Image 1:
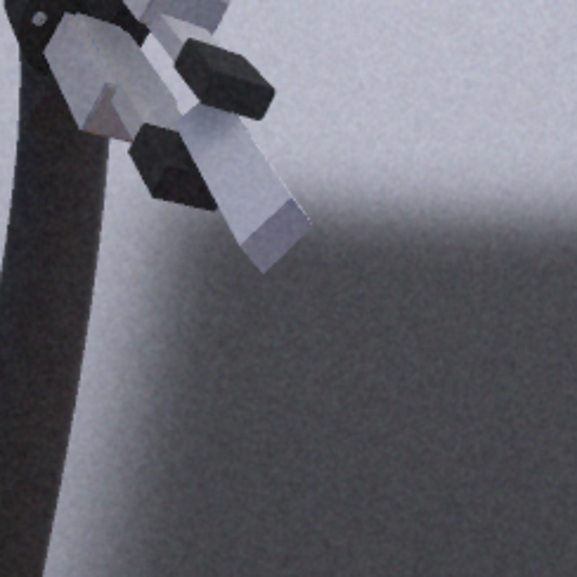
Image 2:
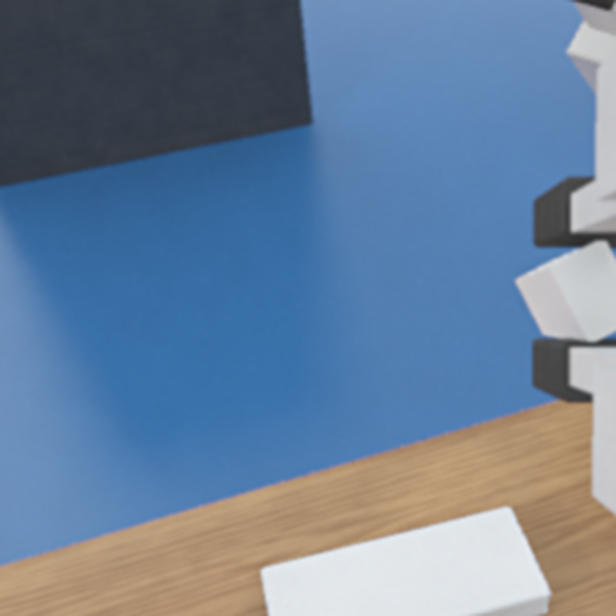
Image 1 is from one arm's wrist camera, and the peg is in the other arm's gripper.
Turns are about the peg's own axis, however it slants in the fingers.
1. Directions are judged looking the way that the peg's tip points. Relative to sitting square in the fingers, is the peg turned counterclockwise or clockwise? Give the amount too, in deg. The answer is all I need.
28° counterclockwise
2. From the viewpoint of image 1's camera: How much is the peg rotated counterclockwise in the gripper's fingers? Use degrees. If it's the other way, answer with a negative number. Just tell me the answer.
-28
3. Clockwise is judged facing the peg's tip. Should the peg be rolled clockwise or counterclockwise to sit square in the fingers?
counterclockwise
